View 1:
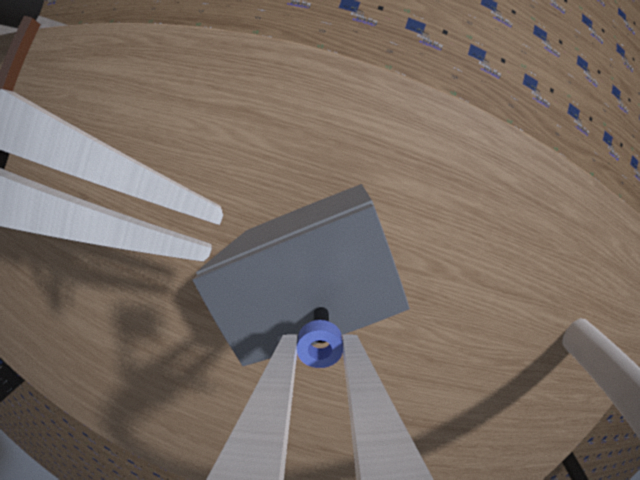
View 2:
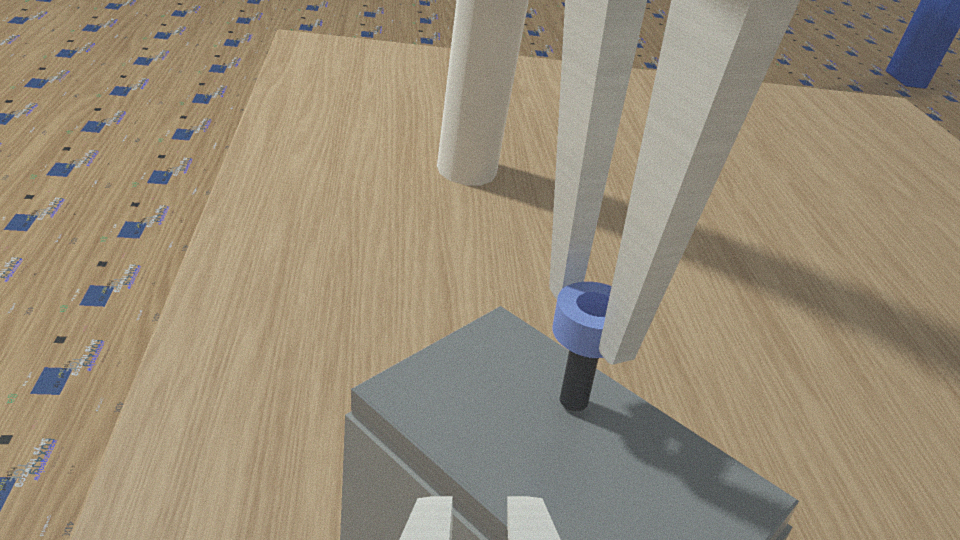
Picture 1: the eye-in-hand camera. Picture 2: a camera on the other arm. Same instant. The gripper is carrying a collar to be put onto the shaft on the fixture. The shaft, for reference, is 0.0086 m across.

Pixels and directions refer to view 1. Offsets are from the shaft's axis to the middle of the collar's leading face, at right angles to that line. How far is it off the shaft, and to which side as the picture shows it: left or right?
1 mm to the left
